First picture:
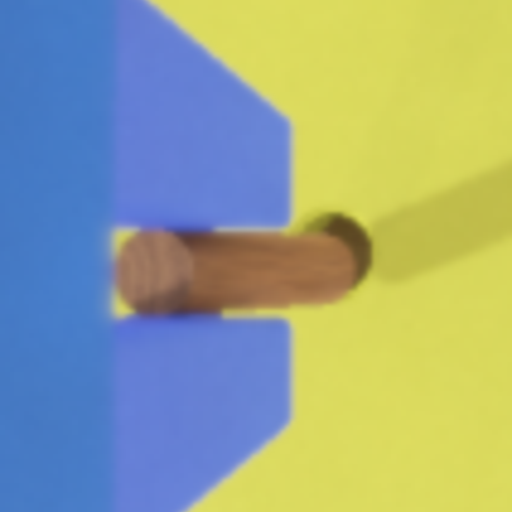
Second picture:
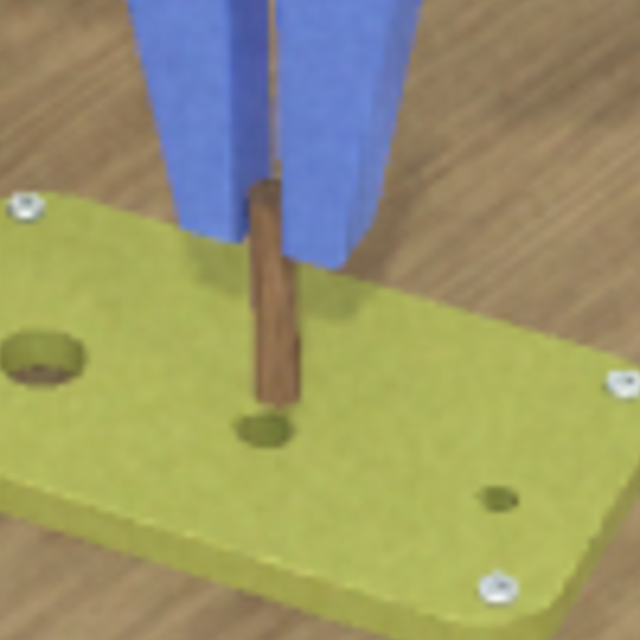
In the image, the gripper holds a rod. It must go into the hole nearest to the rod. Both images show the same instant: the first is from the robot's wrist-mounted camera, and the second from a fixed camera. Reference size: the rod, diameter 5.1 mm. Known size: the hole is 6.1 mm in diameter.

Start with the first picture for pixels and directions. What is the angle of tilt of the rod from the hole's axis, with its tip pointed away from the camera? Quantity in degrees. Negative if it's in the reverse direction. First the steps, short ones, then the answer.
If it were straight, the rod would be seen about 19° from end-on
It's seen about 20° from end-on
Its rear end leans 20 - 19 = 1° farther from the camera, so its tip points closer to the camera
Answer: -1
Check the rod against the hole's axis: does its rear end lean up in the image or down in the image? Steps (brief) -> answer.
Tip at x=322, y=270
20 mm back along its center line: x=209, y=272
If it were straight, that would be at x=217, y=283
The difference has a component of 11.9 px up in the image
At about 16.52 px/mm, that's 11.9 / 16.52 = 0.7 mm
Its rear end leans asin(0.7 / 20) = 2° that way, so its tip points down in the image
Answer: Up
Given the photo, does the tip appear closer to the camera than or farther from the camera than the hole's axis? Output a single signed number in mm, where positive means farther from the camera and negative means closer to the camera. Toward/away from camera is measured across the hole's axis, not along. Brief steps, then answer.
The first picture: tip at x=322, y=270, hole at x=331, y=253
The second picture: tip at x=277, y=392, hole at x=265, y=426
Let g be the gap along the axis, d the offset away from the first picture's camera, and s the offset downward in the first picture
s ≈ 1.1 mm
In the first picture it looks 0.8 mm out along the axis: 0.31 g + 0.95 d - 0.01 s = 0.8
In the second picture it looks 3.7 mm out along the axis: 0.76 g - 0.62 d - 0.18 s = 3.7
Solving: g = 4.6 mm, d = -0.6 mm
Answer: -0.6
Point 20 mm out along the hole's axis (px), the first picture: x=232, y=263
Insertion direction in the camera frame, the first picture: [0.39, -0.04, 0.92]
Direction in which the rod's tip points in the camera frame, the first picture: [0.42, 0.00, 0.91]
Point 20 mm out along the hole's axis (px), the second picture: x=268, y=284
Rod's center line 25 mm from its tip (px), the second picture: x=271, y=214
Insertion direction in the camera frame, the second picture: [0.08, 0.84, 0.54]
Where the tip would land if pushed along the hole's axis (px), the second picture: x=276, y=424
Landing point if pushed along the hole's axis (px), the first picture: x=341, y=267
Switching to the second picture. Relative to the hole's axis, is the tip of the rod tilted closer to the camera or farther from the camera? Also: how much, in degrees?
Farther, 1°
